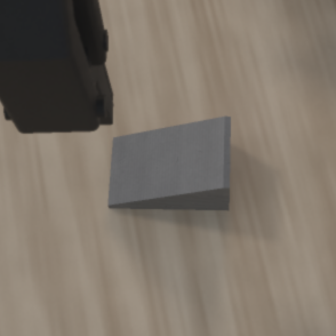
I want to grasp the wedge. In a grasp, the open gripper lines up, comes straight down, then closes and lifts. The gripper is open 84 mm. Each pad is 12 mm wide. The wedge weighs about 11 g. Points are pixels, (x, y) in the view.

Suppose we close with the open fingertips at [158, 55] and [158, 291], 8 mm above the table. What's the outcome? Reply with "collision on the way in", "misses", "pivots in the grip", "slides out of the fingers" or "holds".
holds
